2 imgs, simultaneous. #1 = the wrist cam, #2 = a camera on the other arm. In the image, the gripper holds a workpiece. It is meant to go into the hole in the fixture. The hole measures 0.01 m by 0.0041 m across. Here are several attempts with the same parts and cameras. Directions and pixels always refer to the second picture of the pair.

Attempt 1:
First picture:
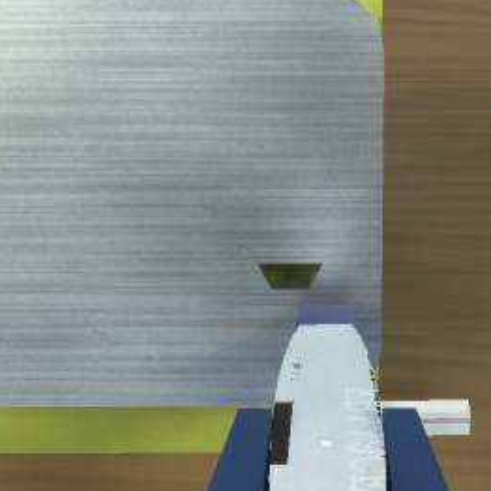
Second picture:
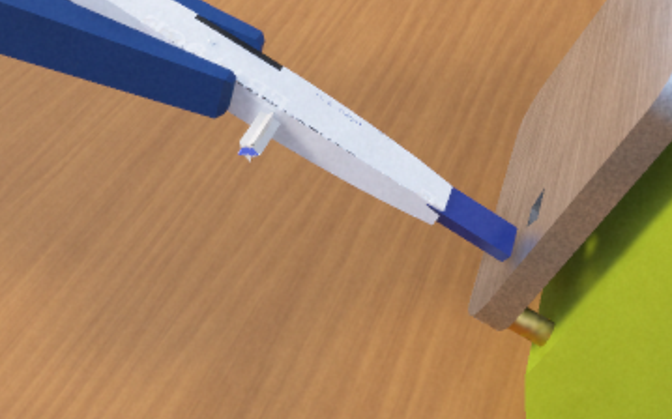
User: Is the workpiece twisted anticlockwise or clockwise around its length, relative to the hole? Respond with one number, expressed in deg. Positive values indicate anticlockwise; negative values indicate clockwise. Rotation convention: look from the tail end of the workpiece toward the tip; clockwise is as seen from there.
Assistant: 0
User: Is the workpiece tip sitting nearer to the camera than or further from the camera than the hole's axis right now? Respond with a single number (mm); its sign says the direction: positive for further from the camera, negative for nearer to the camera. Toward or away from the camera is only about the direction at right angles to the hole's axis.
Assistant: -1.2
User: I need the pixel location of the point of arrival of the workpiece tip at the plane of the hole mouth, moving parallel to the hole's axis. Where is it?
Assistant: (513,250)

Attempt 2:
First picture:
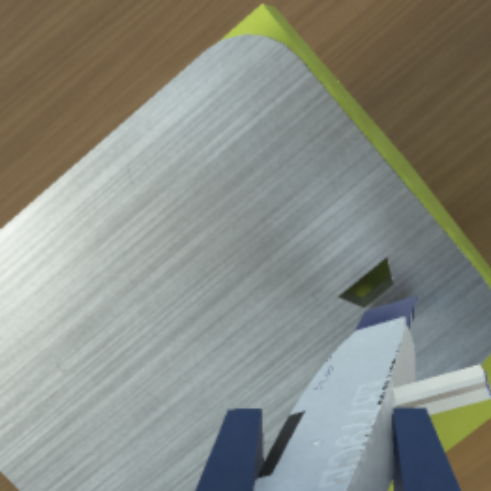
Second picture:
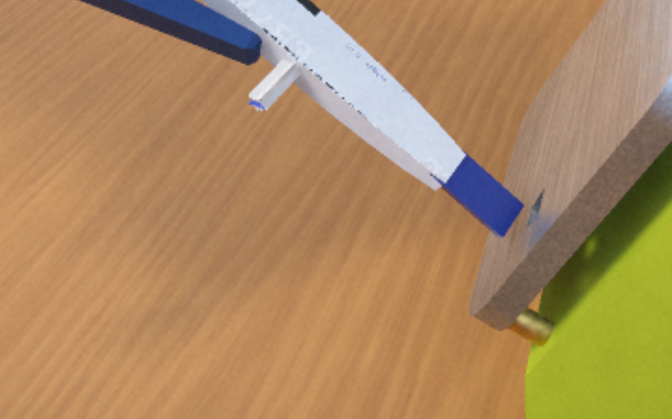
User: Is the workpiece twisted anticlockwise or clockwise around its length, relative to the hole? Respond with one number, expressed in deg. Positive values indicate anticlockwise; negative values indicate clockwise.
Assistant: -21
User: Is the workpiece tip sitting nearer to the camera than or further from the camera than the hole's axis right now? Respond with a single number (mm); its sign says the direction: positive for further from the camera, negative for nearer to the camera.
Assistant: 2.3
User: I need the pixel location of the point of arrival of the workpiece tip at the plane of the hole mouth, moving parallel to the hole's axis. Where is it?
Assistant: (519,230)

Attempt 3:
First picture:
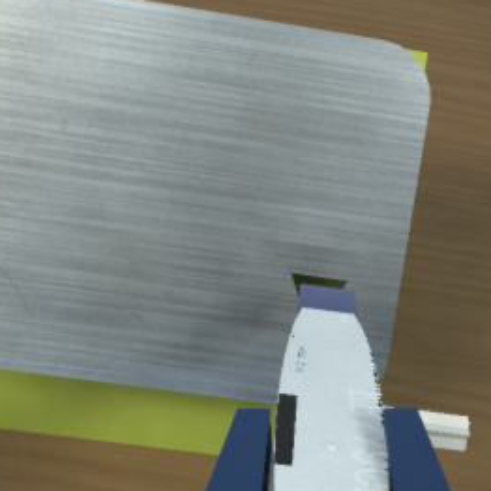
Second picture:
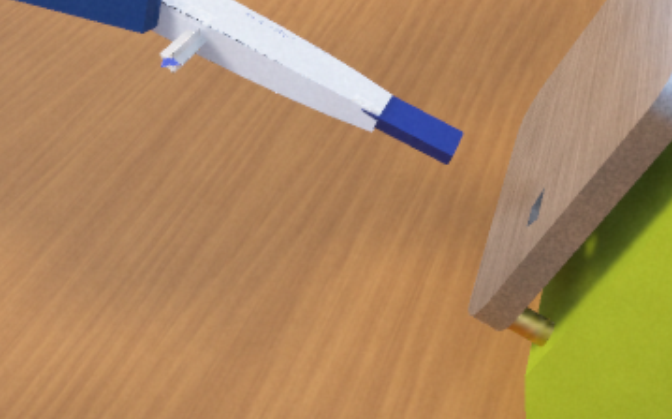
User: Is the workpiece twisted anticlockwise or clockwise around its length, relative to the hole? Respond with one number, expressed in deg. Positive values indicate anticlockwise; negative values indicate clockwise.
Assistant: 1
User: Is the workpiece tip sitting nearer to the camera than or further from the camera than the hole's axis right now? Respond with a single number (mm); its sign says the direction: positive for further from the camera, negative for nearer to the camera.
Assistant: -1.0
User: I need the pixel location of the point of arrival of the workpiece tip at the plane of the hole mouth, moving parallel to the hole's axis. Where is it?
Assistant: (541,202)

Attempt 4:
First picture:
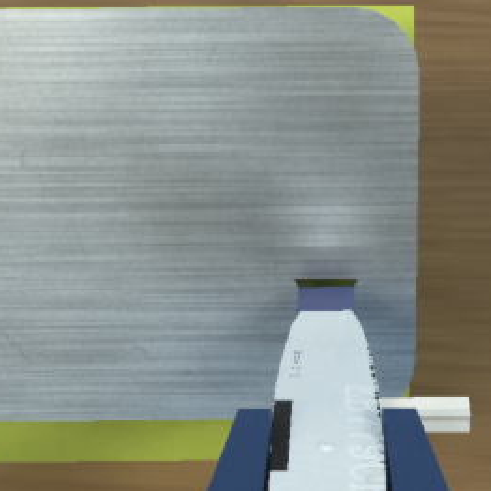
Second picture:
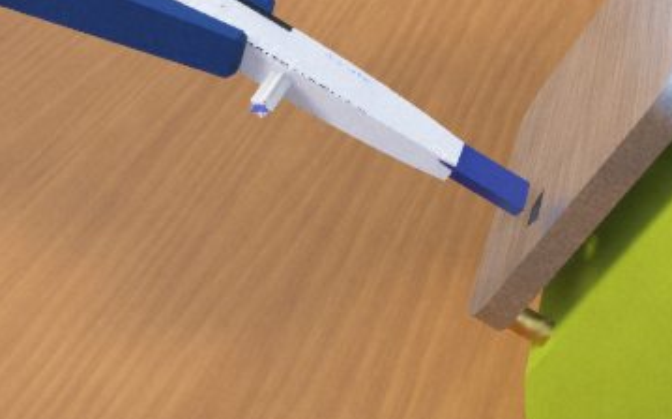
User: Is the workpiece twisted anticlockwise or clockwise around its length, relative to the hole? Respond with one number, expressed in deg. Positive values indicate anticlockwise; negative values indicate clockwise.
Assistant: 0
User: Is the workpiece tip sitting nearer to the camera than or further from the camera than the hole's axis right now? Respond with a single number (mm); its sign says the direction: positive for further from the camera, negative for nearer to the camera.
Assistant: 0.0
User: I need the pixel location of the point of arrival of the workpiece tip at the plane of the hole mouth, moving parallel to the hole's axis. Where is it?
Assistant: (535,210)
